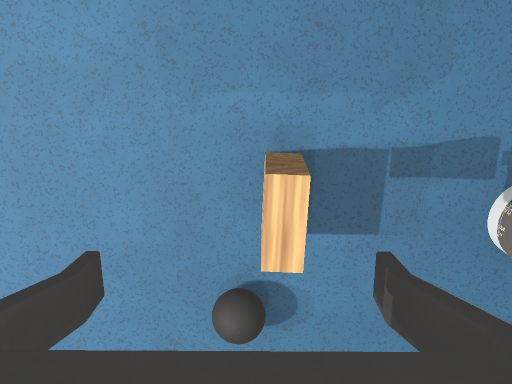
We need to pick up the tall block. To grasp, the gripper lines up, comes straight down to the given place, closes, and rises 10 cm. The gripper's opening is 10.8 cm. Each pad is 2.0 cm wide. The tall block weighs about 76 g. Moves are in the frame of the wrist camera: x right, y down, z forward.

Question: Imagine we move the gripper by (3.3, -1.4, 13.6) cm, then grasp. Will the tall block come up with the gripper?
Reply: Yes

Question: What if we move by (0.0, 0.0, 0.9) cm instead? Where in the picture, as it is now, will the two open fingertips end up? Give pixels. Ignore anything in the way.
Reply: (109, 270) and (368, 270)

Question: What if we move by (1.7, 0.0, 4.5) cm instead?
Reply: (168, 257) and (384, 257)

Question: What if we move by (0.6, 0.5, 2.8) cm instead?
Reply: (135, 273) and (370, 273)

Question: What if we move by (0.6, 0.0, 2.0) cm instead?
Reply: (131, 265) and (375, 266)
